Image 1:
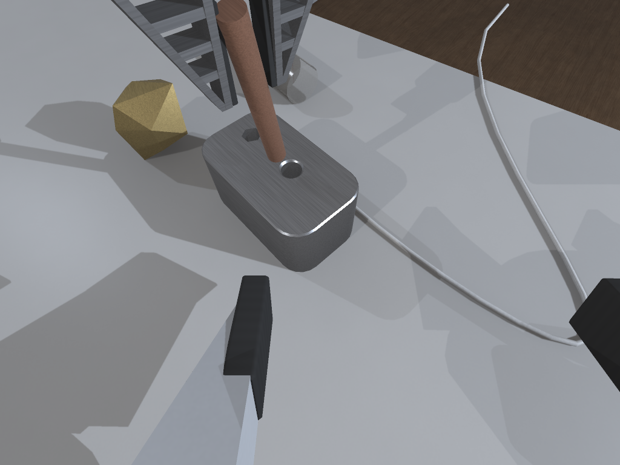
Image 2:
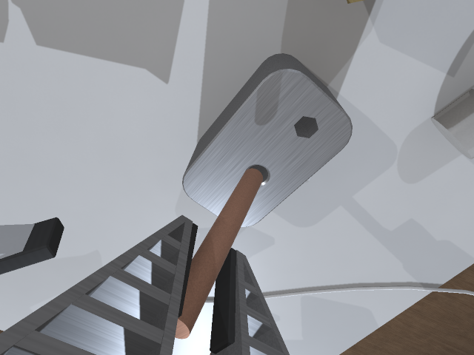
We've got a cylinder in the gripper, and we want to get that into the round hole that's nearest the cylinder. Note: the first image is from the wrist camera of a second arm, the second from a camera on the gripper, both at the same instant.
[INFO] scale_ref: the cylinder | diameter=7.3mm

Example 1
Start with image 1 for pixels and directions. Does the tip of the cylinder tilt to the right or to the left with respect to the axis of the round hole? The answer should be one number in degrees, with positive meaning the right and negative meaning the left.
4

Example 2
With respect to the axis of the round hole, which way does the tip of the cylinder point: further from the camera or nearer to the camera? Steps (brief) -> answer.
If it were straight, the cylinder would be seen about 44° from end-on
It's seen about 31° from end-on
Its back end leans 44 - 31 = 13° nearer to the camera, so its tip points further from the camera
Answer: further
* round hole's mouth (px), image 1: (291, 168)
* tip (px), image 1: (276, 154)
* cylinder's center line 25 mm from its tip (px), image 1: (263, 113)
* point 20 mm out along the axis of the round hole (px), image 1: (287, 131)
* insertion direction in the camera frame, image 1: [0.01, 0.51, 0.86]
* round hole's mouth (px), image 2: (257, 175)
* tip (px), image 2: (253, 177)
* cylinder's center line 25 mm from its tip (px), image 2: (231, 218)
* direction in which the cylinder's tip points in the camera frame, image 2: [0.31, -0.49, 0.82]
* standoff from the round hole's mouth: 9.4 mm
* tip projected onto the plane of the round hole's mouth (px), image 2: (253, 164)
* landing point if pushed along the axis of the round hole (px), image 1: (279, 170)

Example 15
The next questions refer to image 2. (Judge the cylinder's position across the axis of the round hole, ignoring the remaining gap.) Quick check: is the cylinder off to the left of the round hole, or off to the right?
It's off to the left.

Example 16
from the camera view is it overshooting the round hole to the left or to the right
to the left
